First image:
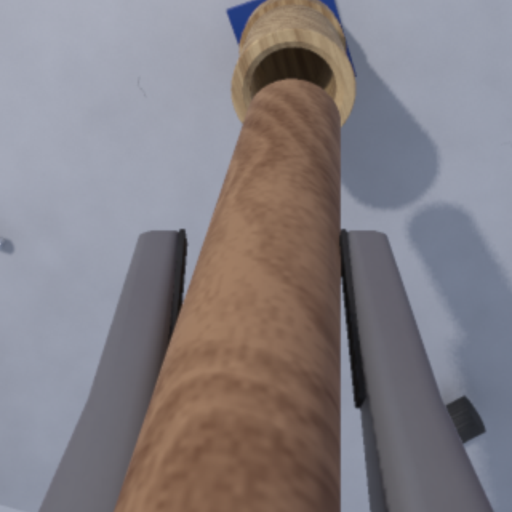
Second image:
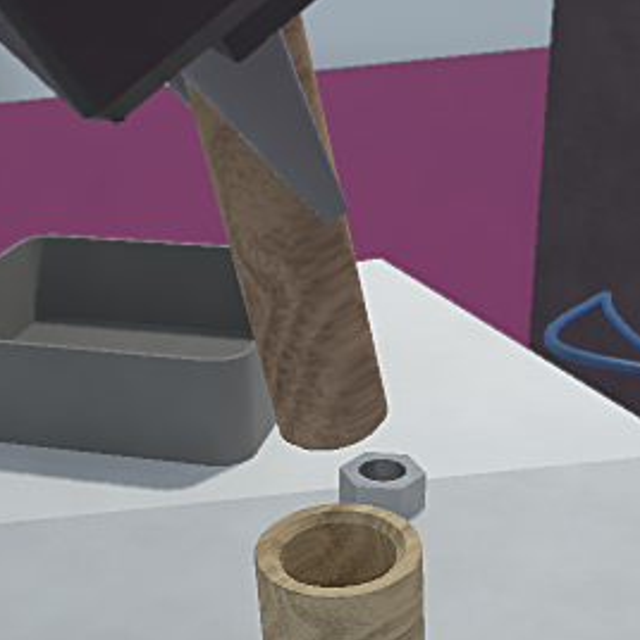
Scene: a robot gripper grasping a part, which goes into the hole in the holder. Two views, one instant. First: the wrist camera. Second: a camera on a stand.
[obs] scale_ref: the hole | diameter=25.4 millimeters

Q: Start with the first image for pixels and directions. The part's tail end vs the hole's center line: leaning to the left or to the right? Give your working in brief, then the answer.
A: Tip at (293, 119)
50 mm back along its center line: (271, 253)
If it were straight, that would be at (295, 219)
The difference has a component of 24.4 px to the left
At about 6.15 px/mm, that's 24.4 / 6.15 = 4.0 mm
Its tail end leans asin(4.0 / 50) = 5° that way, so its tip points to the right
So: Left
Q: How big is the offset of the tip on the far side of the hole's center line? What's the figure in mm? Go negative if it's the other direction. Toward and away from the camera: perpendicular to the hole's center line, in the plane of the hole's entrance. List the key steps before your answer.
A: The first image: tip at (293, 119), hole at (293, 91)
The second image: tip at (335, 427), hole at (337, 547)
Let g be the gap along the axis, d the offset away from the first image's camera, and s the offset to the right in the first image
s ≈ 0.0 mm
In the first image it looks 6.8 mm out along the axis: 0.27 g + 0.96 d = 6.8
In the second image it looks 24.5 mm out along the axis: 0.83 g - 0.25 d - 0.51 s = 24.5
Solving: g = 29.2 mm, d = -1.1 mm
So: -1.1
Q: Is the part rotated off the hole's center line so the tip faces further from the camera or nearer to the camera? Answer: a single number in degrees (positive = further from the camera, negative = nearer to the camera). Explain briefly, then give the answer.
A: If it were straight, the part would be seen about 19° from end-on
It's seen about 27° from end-on
Its tail end leans 27 - 19 = 8° further from the camera, so its tip points nearer to the camera
So: -8
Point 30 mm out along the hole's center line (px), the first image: (293, 125)
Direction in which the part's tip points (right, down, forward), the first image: [0.13, -0.48, 0.87]
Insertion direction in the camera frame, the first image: [0.06, -0.36, 0.93]
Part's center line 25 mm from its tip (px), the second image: (308, 317)
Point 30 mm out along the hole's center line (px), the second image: (329, 426)
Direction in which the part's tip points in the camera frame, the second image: [0.24, 0.86, 0.46]
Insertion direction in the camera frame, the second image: [0.09, 0.87, 0.48]
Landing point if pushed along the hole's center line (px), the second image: (343, 545)
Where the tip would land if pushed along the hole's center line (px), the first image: (293, 87)
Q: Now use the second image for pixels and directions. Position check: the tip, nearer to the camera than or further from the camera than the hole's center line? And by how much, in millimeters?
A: 0.6 mm further
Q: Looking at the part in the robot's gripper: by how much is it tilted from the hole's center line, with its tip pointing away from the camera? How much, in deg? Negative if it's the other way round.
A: -1
